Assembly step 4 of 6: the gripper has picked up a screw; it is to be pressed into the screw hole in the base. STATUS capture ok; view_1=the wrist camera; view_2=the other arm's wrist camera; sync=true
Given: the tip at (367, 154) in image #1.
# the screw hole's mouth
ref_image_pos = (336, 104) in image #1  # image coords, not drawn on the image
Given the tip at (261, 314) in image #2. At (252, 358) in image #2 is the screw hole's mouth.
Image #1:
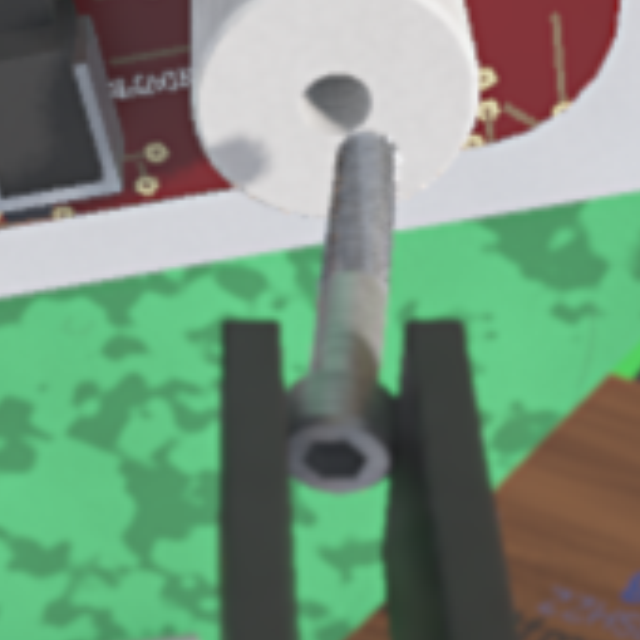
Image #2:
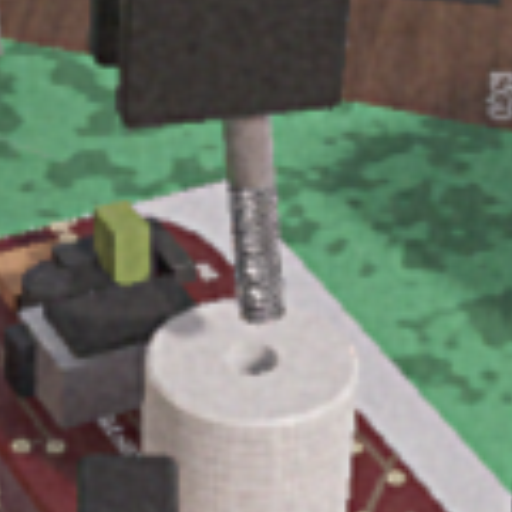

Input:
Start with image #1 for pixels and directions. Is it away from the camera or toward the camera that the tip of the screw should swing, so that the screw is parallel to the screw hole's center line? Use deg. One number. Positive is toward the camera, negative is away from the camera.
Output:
-4

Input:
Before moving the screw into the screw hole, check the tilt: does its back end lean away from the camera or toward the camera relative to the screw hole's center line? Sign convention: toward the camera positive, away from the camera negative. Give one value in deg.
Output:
-4

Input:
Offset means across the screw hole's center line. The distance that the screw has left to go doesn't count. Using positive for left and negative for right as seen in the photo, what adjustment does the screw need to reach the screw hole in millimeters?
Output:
+1.6 mm

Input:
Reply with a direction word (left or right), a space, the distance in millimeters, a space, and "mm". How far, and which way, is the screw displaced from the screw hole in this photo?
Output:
right 1.6 mm

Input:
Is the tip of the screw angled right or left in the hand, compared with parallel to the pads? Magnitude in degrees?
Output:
Right, 8°

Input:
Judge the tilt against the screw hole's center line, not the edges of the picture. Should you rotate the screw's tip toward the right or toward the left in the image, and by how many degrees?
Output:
Toward the left, 8°

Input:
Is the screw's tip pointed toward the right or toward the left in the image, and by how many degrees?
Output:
Toward the right, 8°
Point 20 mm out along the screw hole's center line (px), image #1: (357, 305)
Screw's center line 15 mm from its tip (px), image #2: (248, 148)
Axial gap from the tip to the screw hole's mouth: 5.6 mm
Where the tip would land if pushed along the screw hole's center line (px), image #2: (258, 369)
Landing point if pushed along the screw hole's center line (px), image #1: (361, 103)

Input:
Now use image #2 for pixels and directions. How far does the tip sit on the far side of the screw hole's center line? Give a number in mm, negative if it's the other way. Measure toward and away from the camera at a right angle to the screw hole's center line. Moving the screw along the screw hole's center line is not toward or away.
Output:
-1.5
